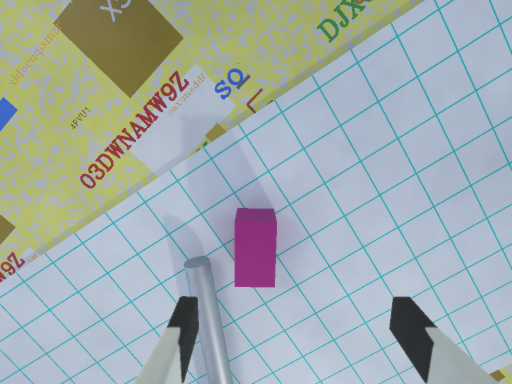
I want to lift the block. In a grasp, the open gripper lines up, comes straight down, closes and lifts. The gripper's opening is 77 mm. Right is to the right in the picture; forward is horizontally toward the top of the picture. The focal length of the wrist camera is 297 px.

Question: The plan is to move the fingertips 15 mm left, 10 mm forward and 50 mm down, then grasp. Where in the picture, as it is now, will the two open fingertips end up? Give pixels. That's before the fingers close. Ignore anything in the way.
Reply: (187, 242) and (325, 242)

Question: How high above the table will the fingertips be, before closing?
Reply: 33 mm

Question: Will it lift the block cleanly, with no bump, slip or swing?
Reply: No
